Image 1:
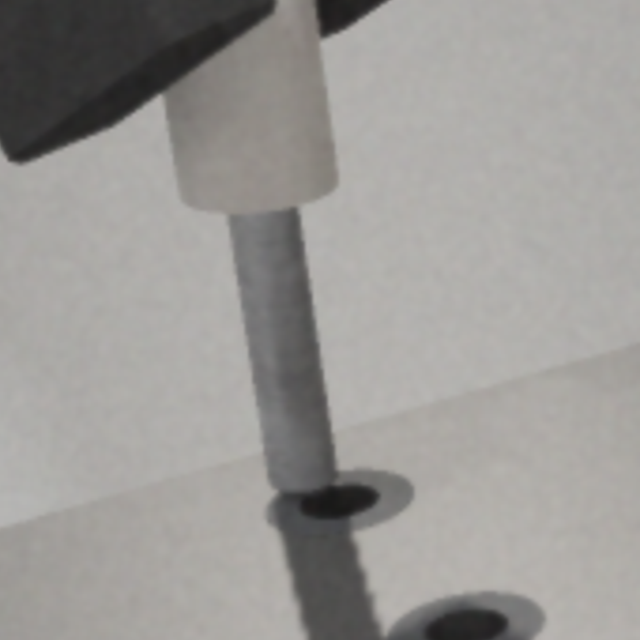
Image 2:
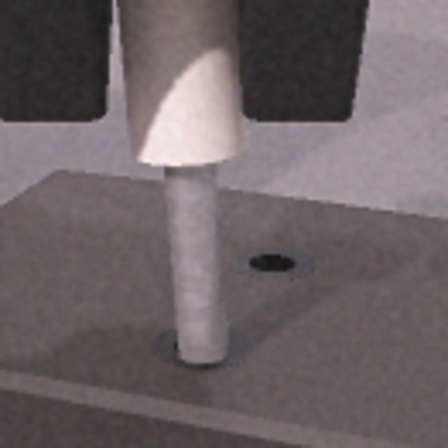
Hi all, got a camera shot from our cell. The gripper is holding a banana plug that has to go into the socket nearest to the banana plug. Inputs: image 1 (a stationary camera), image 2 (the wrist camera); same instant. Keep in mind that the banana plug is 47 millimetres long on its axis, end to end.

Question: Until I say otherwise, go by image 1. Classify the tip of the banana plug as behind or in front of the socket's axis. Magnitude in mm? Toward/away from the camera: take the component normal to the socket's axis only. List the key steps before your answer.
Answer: Image 1: tip at x=305, y=488, socket at x=339, y=502
Image 2: tip at x=204, y=359, socket at x=202, y=346
Let g be the gap along the axis, d the offset away from image 1's camera, and s the offset to the right in image 1
s ≈ -1.8 mm
In image 1 it looks 1.1 mm out along the axis: 0.91 g + 0.41 d = 1.1
In image 2 it looks -1.0 mm out along the axis: 0.9 g - 0.36 d + 0.25 s = -1.0
Solving: g = 0.2 mm, d = 2.1 mm
=> 2.1 mm behind
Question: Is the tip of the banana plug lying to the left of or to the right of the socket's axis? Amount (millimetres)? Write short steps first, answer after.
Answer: Tip at x=305, y=488, socket at x=339, y=502
Gap along the axis ≈ 0.3 mm
Pushed straight in, it lands at x=305, y=492
Its miss has a component of 31.0 px to the left
Scale that way ≈ 17.58 px/mm
Offset = 31.0 / 17.58 = 1.8 mm
=> 1.8 mm left
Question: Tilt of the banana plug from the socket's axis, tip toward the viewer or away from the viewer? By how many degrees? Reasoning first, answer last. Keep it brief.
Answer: Tip at x=305, y=488
20 mm back along its center line: x=254, y=153
If it were straight, that would be at x=233, y=161
The difference has a component of 5.3 px away from the viewer
At about 6.18 px/mm, that's 5.3 / 6.18 = 0.9 mm
Its rear end leans asin(0.9 / 20) = 3° that way, so its tip points toward the viewer
=> 3° toward
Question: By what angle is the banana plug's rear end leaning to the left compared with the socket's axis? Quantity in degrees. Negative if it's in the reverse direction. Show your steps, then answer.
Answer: Tip at x=305, y=488
20 mm back along its center line: x=254, y=153
If it were straight, that would be at x=233, y=161
The difference has a component of 21.6 px to the right
At about 18.32 px/mm, that's 21.6 / 18.32 = 1.2 mm
Its rear end leans asin(1.2 / 20) = 3° that way, so its tip points to the left
=> -3
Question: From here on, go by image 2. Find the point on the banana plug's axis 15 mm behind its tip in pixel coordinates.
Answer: x=191, y=185
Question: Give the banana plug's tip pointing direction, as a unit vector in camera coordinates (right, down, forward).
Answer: [0.07, 0.87, 0.49]
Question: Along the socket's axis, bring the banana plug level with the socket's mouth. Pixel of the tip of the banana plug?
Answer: x=204, y=361
